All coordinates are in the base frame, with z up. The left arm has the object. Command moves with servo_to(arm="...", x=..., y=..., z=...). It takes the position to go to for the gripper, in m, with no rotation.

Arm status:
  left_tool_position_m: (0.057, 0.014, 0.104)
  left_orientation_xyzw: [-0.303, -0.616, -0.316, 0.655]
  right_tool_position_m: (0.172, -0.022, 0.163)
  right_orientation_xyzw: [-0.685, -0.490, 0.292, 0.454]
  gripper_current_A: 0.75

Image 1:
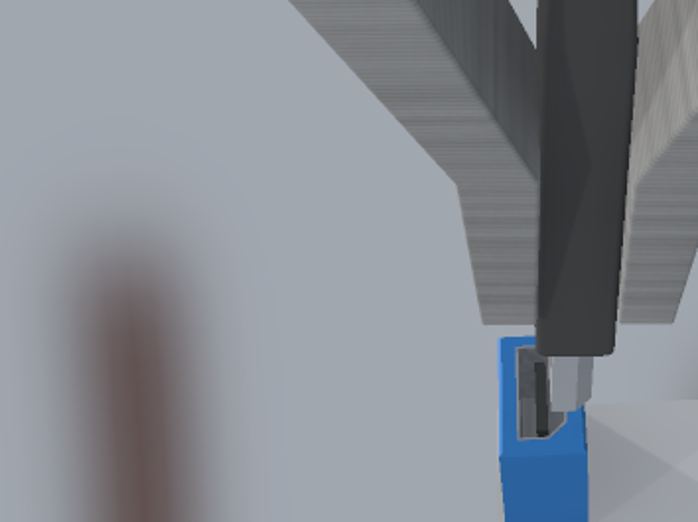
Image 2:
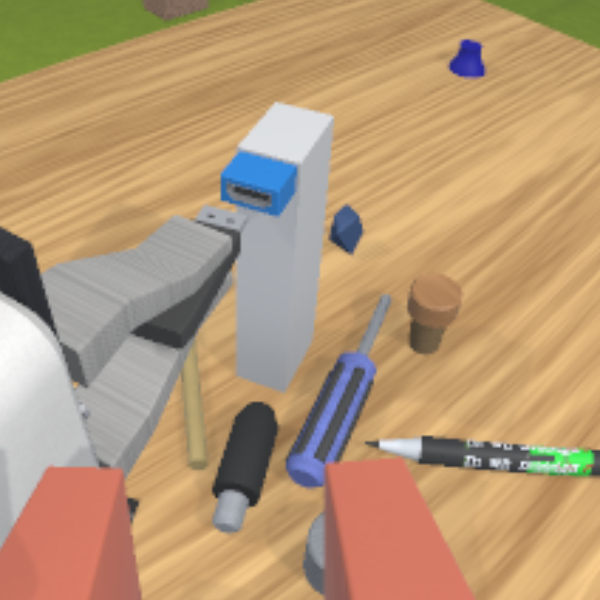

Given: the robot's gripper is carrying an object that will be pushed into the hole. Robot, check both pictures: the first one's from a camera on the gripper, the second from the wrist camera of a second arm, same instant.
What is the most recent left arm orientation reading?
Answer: [-0.303, -0.616, -0.316, 0.655]
